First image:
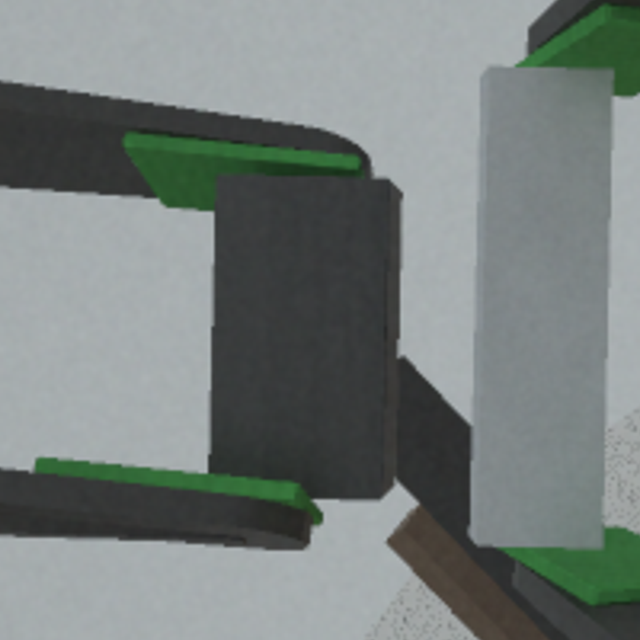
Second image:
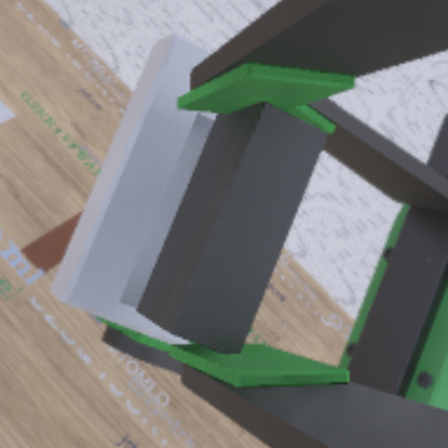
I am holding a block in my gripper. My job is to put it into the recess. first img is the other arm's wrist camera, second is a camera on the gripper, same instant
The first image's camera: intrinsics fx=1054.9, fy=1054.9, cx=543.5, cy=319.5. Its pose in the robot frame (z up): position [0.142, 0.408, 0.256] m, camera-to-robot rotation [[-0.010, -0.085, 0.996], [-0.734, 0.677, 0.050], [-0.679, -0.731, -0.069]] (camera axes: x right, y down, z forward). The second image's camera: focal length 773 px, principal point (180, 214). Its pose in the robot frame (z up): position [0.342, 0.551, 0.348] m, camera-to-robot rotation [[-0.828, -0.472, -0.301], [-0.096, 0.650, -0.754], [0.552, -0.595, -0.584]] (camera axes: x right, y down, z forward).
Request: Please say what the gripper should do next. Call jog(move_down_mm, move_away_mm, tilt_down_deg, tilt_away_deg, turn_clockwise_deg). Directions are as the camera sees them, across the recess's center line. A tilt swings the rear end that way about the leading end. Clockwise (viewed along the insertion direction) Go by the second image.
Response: jog(-0.1, 0.1, 0, 0, 0)

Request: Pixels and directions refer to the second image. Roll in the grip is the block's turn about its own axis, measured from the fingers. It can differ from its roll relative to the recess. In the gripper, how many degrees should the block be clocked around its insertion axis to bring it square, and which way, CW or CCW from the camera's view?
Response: 20.3° CCW
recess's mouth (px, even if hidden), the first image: (478, 339)
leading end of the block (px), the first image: (393, 338)
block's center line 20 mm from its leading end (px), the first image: (250, 335)
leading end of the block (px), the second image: (206, 222)
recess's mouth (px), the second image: (187, 219)
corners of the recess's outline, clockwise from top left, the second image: (197, 112), (253, 140), (178, 325), (119, 302)
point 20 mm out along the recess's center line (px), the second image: (220, 224)
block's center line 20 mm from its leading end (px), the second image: (244, 229)
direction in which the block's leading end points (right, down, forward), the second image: [-0.31, -0.05, 0.95]
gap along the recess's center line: 12.0 mm
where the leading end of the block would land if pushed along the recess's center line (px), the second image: (187, 219)
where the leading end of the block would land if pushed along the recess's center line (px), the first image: (478, 340)

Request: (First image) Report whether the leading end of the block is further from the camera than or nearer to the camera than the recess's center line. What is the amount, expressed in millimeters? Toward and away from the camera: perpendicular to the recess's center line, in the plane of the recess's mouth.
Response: 0.0 mm

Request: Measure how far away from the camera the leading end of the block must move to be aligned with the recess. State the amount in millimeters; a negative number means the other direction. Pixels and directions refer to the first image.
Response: 0.0
